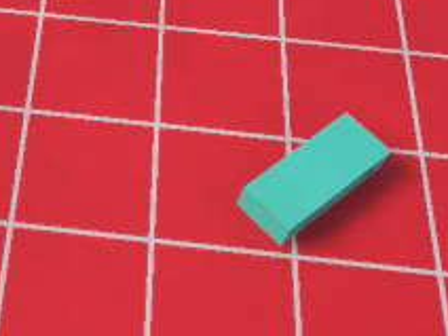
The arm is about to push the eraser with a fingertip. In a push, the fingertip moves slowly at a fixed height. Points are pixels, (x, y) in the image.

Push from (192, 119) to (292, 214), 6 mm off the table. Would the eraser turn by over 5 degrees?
Yes.
